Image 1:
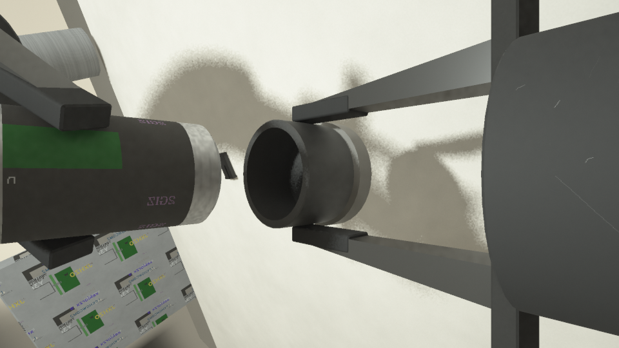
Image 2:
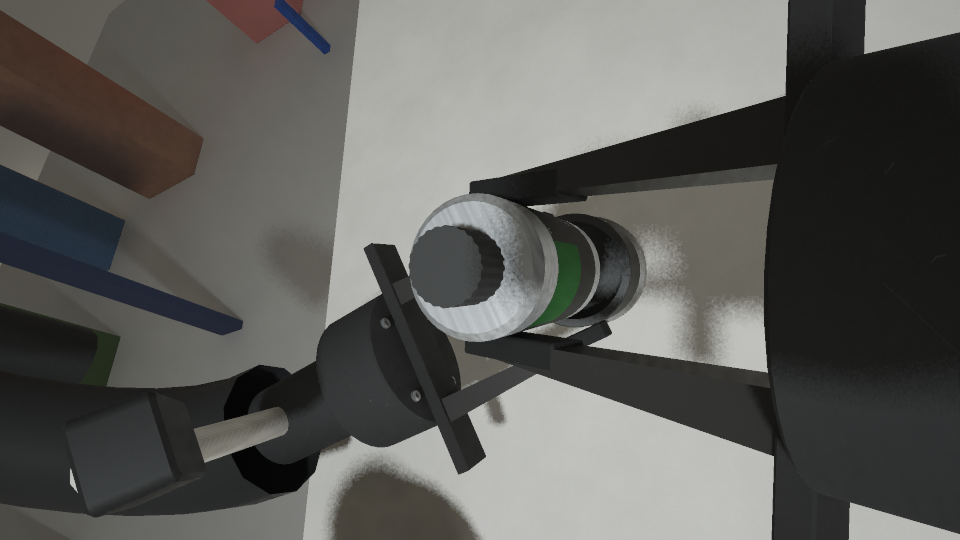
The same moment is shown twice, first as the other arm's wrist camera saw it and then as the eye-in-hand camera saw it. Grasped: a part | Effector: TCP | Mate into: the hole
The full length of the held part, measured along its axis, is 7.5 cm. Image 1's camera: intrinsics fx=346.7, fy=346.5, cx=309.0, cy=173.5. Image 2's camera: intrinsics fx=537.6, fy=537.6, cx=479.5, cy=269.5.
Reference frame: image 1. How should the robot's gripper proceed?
It's lined up and straight, so slide it straight in.
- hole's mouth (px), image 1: (271, 173)
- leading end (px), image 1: (200, 173)
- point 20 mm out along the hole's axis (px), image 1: (226, 173)
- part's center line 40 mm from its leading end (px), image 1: (54, 173)
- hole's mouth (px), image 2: (572, 270)
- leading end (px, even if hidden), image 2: (550, 269)
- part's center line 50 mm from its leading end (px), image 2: (492, 268)
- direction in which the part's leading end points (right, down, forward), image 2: [0.40, 0.01, 0.92]
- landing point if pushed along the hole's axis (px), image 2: (572, 270)
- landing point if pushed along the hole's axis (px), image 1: (271, 173)
